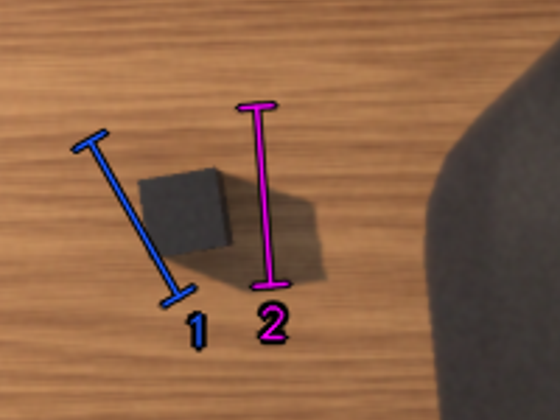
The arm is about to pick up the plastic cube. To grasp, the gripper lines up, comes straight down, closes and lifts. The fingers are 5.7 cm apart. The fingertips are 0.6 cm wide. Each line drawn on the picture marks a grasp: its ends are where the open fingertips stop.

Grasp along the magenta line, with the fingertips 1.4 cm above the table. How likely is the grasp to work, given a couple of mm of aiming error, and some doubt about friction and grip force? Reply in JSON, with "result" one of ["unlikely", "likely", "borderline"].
{"result": "unlikely"}
